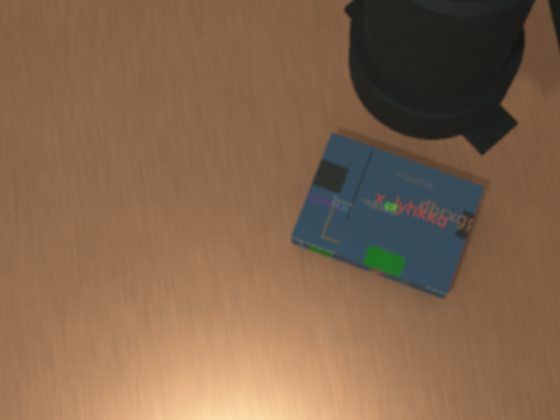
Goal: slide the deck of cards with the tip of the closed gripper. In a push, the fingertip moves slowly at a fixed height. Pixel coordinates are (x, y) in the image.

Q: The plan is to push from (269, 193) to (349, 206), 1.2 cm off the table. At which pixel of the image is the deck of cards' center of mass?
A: (387, 215)

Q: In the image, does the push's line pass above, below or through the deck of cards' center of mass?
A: Through it

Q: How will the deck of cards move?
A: It slides along with almost no turn.
